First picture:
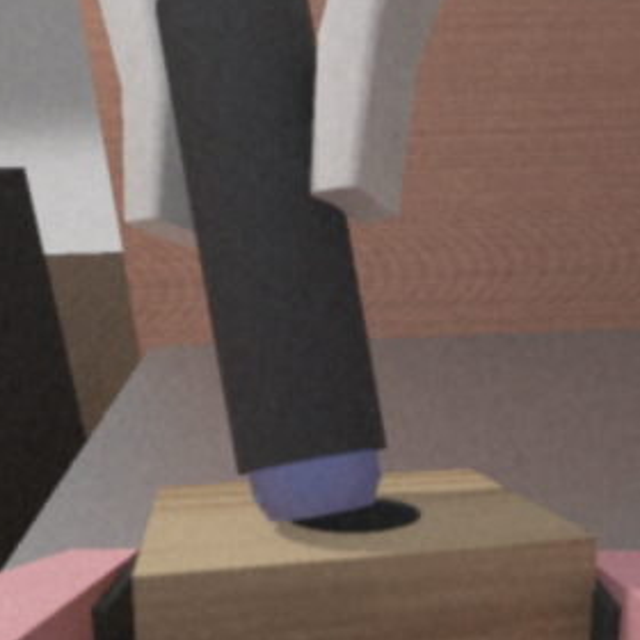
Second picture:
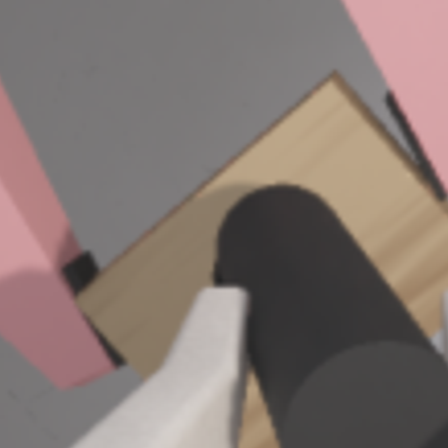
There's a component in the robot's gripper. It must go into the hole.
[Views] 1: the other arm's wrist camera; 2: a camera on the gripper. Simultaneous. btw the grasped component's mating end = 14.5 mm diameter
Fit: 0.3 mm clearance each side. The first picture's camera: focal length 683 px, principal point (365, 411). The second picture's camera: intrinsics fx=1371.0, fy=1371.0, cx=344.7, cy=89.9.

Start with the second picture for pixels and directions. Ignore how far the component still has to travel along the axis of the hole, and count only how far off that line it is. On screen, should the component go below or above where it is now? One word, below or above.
below
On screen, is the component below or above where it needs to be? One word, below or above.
above
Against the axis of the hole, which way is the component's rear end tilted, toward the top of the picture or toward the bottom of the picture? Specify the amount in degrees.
6 deg down
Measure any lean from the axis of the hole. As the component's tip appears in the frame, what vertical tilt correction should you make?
Tip tilted down
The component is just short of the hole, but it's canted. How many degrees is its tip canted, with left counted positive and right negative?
+15°
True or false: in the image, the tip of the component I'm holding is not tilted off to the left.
False
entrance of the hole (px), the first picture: (354, 513)
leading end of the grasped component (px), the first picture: (322, 512)
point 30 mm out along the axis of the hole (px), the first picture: (352, 256)
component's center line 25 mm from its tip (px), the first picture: (283, 294)
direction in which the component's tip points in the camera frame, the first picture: [0.18, 0.98, -0.09]
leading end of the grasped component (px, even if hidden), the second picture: (272, 232)
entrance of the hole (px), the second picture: (271, 277)
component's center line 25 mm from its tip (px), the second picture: (307, 299)
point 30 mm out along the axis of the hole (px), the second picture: (246, 343)
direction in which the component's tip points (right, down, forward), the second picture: [-0.21, -0.21, 0.95]
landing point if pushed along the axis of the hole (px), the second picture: (273, 229)
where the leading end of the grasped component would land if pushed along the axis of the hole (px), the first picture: (322, 527)
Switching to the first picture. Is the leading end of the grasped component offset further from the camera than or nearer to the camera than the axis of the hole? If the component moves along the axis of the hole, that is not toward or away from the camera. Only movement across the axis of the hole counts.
nearer
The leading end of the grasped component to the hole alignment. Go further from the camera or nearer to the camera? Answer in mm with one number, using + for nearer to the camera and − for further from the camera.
-6
